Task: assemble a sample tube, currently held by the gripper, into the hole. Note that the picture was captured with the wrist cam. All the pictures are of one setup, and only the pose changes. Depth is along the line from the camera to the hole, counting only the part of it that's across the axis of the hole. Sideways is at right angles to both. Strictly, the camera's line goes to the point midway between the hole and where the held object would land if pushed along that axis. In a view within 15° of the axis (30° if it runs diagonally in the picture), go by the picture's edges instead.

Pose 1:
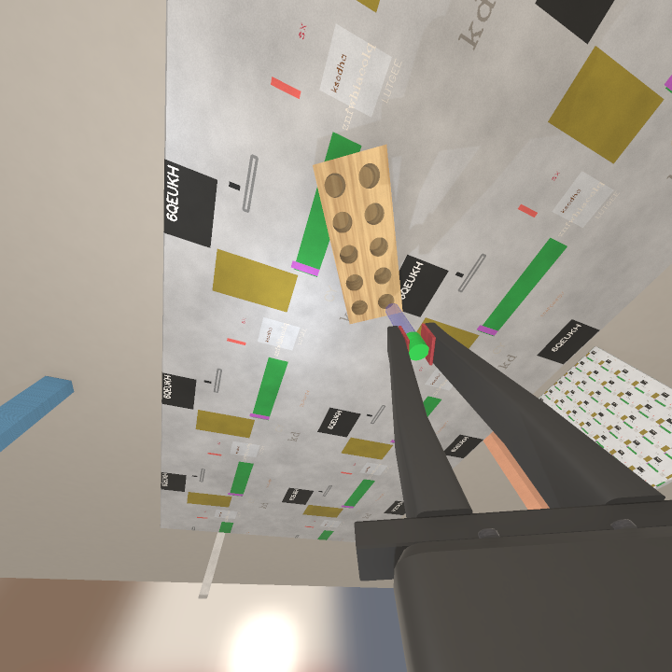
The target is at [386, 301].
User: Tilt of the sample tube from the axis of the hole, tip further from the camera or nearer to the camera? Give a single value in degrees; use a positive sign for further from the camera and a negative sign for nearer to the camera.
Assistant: -5

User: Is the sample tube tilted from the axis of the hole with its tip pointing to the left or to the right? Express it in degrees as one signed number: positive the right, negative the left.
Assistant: 0

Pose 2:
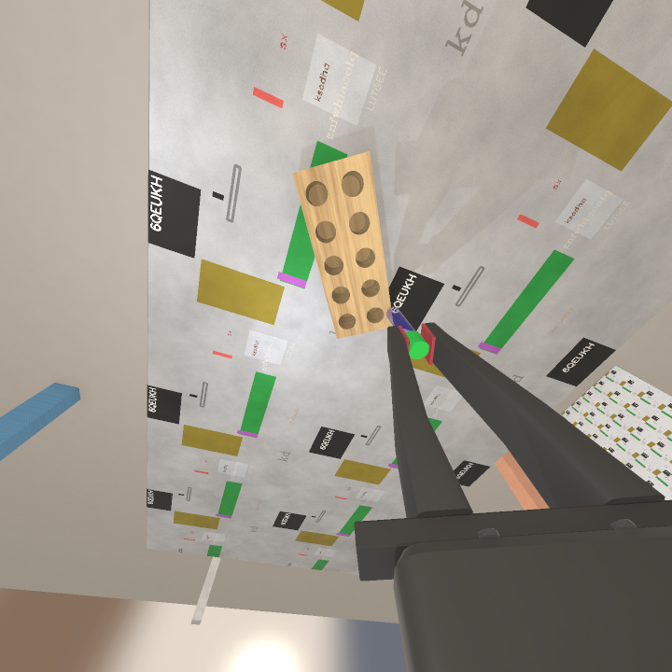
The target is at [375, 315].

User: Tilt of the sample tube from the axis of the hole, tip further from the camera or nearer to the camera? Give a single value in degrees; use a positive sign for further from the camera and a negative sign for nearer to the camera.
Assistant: -2

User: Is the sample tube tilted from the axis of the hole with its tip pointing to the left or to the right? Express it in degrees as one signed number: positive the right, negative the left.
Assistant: -2

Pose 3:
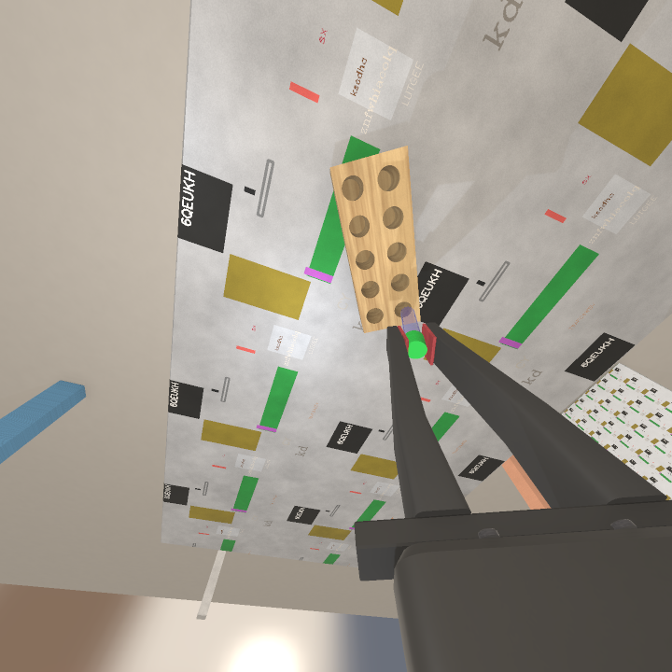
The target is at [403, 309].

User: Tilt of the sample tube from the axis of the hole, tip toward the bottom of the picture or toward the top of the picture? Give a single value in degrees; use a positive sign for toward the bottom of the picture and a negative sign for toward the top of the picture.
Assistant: -1

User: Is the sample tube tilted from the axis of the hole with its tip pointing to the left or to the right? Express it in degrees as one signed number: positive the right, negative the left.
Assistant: 11

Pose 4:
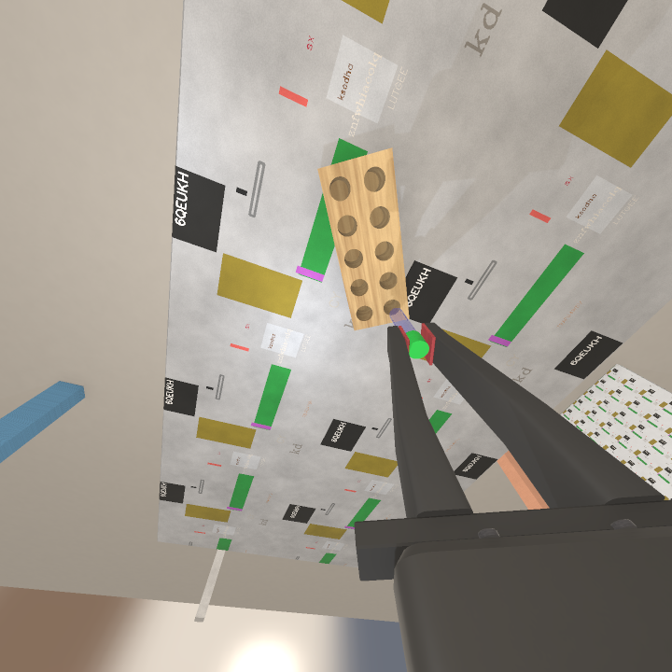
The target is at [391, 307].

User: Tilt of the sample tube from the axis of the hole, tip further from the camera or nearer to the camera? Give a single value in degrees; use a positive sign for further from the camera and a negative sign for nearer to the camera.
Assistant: 0

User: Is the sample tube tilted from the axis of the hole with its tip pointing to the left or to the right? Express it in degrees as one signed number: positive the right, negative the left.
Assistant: 0

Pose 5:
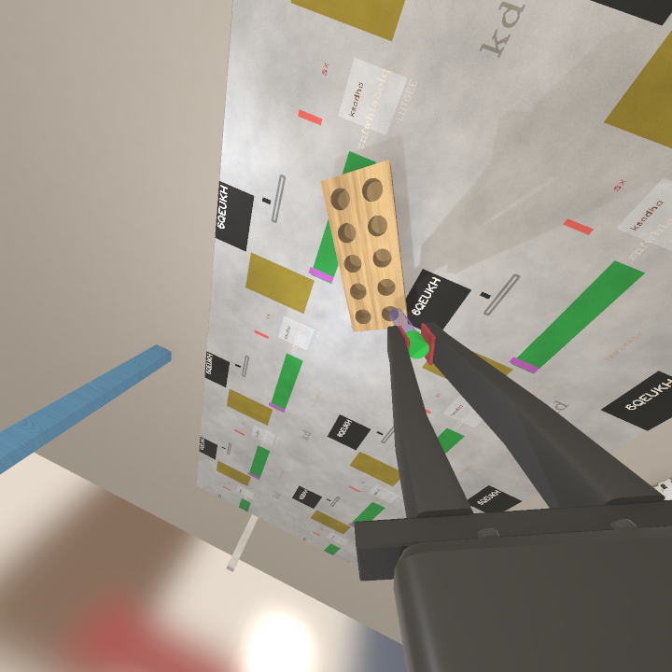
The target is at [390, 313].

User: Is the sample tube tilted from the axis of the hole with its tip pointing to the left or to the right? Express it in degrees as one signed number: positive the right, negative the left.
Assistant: -15

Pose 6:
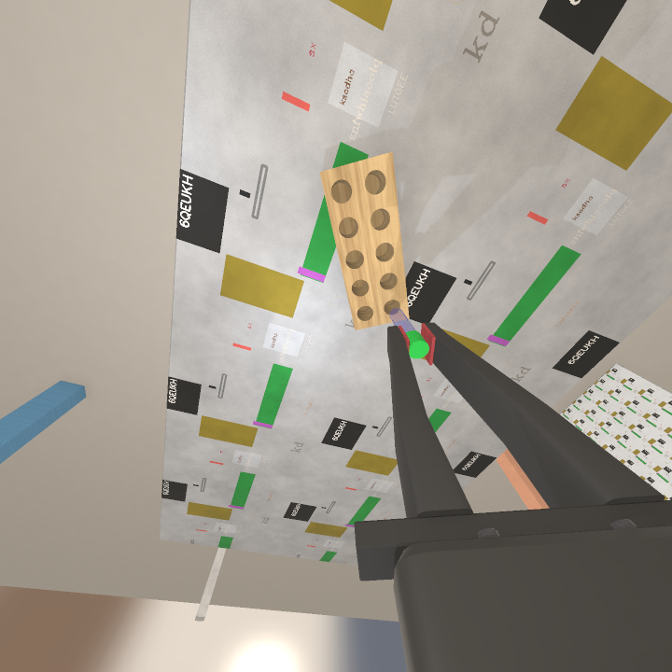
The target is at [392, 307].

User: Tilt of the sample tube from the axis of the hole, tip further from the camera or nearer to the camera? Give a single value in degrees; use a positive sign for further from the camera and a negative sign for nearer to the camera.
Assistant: 0

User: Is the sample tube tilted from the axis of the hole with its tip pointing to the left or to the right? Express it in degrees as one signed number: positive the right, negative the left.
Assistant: 0

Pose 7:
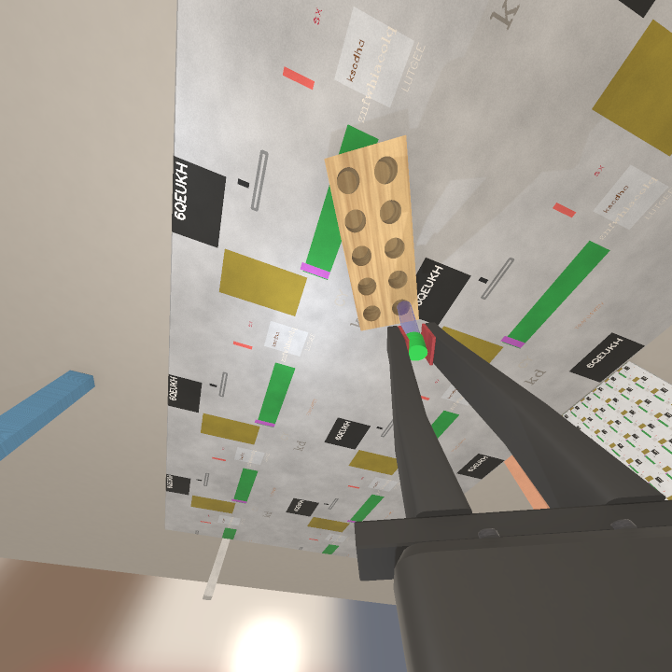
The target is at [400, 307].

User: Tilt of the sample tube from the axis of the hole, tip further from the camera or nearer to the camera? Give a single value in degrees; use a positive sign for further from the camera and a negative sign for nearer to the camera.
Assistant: -4

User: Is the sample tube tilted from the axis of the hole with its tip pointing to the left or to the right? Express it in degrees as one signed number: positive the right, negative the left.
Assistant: 9

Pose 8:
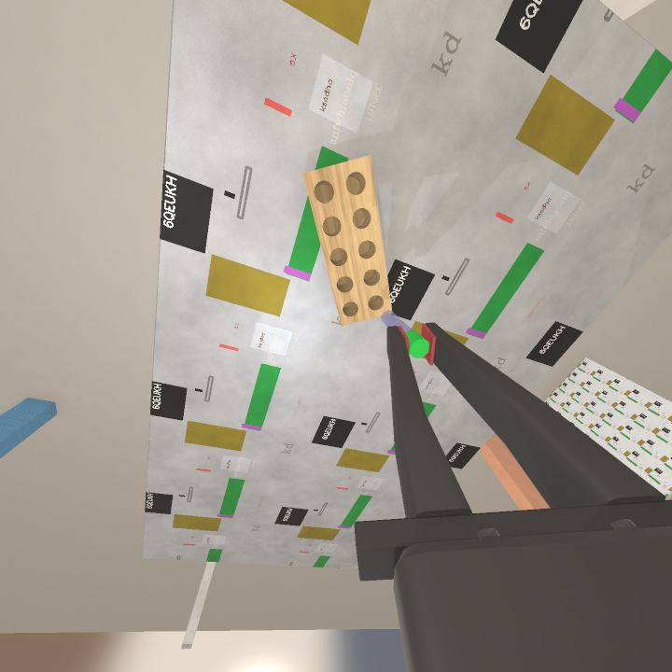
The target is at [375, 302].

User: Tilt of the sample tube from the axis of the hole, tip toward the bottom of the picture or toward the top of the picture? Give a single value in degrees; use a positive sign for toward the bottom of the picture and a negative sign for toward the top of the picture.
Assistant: 2

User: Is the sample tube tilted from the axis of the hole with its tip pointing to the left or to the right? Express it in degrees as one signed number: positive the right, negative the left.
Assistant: -5
